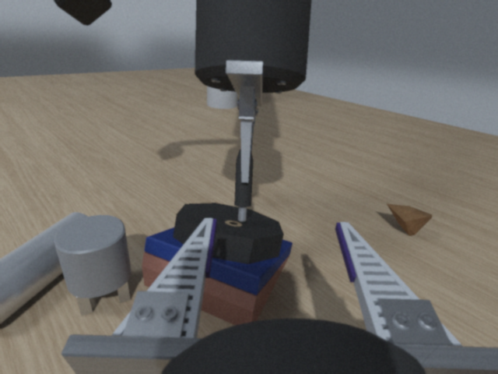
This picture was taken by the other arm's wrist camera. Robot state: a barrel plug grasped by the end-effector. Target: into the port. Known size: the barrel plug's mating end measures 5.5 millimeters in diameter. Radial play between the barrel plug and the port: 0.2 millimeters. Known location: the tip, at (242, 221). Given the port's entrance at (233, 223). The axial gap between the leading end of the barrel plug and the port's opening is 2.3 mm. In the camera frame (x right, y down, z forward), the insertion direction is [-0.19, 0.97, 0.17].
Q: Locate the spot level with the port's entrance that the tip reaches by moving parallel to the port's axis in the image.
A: (241, 224)
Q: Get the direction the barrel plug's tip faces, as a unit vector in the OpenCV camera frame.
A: [-0.05, 0.99, 0.15]
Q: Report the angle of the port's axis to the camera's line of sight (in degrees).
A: 73°
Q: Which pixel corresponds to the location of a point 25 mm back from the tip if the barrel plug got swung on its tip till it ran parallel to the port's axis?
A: (249, 185)
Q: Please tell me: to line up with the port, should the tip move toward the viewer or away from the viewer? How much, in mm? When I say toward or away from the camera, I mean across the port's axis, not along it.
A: Can't tell exactly from this view: somewhere between 5.0 mm toward and 6.0 mm away. A closer look or another angle would help.
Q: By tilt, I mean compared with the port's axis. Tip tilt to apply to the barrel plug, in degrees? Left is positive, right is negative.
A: +9°
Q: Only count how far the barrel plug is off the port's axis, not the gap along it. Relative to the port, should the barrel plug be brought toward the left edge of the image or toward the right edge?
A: It should be brought toward the left edge.
